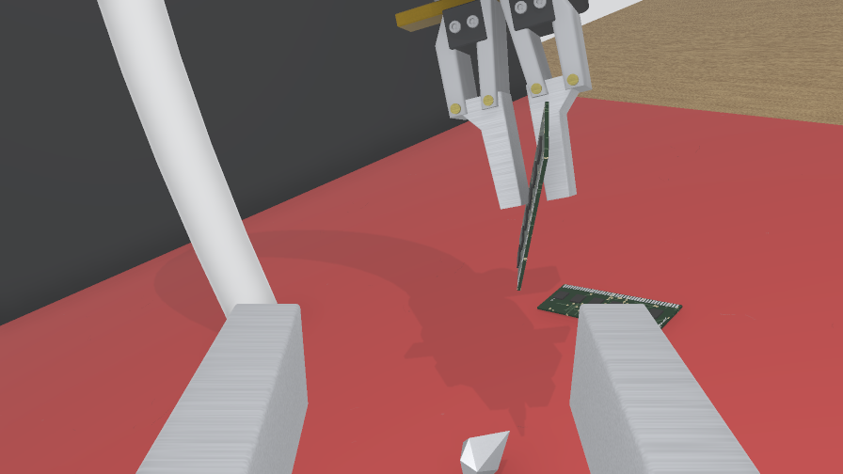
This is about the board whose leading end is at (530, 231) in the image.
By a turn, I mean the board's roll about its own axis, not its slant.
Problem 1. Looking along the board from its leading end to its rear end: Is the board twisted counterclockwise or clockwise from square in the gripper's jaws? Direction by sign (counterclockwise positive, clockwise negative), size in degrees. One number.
-24
